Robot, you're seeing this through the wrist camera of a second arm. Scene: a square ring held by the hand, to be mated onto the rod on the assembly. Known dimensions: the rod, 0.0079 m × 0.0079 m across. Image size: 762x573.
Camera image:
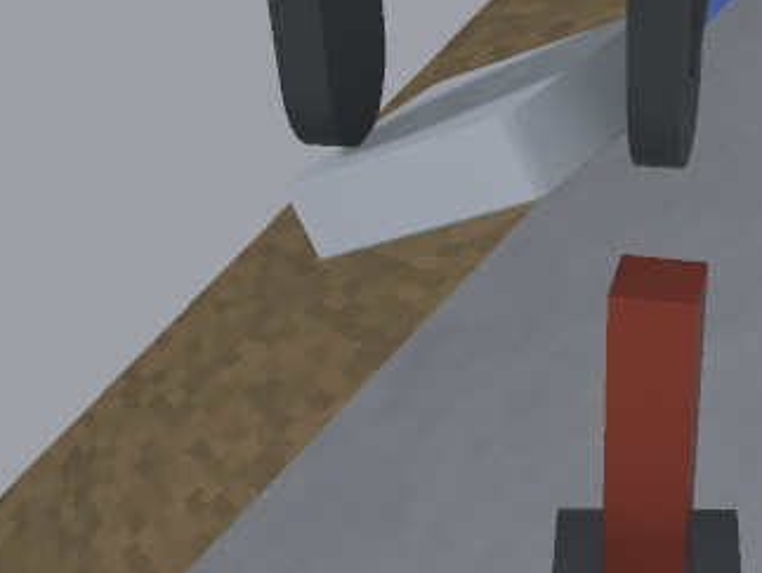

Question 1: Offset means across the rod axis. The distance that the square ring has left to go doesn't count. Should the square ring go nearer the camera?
Yes
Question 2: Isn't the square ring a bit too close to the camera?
No
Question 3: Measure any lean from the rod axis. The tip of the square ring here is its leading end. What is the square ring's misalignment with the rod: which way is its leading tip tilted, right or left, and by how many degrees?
Right, 24 degrees
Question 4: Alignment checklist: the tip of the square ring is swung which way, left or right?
right
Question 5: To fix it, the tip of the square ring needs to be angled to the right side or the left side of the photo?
It needs to be angled to the left side.
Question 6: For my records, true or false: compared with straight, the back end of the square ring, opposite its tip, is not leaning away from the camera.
False
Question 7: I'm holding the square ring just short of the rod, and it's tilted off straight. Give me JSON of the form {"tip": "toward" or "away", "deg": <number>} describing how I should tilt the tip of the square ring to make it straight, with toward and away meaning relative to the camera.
{"tip": "away", "deg": 12}
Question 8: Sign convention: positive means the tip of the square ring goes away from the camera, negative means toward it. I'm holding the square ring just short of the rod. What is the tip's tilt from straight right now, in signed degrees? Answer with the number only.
-12
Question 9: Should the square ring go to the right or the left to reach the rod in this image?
The right
